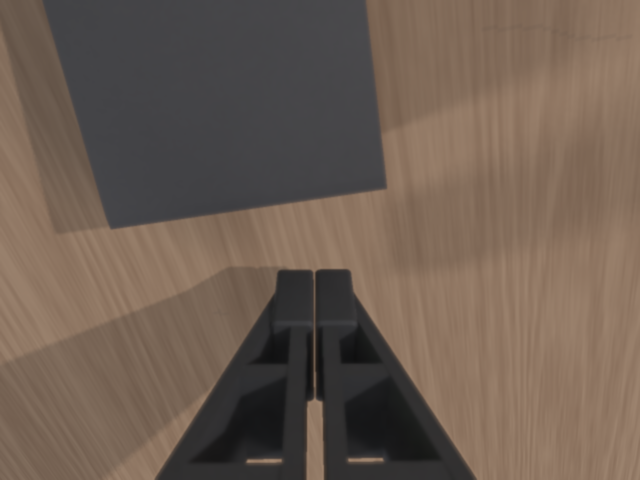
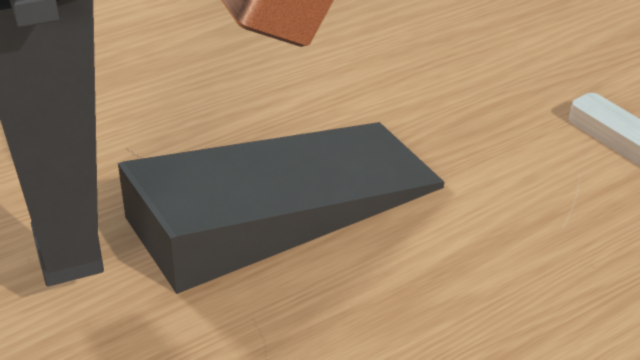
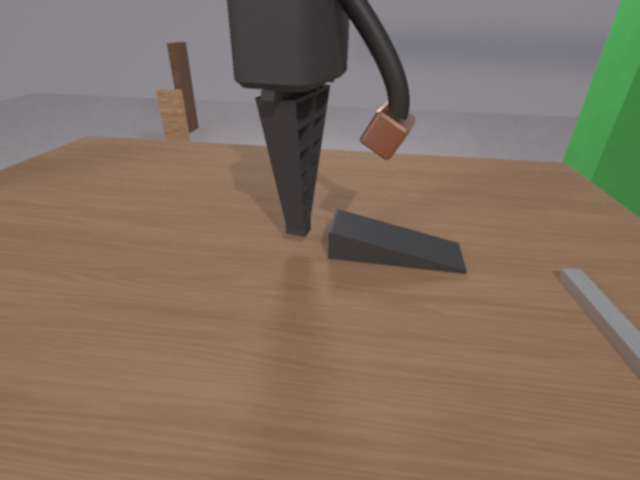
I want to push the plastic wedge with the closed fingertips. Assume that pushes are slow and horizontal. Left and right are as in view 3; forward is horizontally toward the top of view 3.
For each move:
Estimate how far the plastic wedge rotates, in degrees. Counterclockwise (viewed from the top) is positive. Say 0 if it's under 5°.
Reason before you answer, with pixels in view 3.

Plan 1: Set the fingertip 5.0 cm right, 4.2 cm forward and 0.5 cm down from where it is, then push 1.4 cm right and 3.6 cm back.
Center of mass: (379, 241)
Path: (353, 215) to (372, 234)
Looking along the push, its line passes 0.1 cm left of the center of mass.
That leaves almost no lever to turn it.
Answer: 0
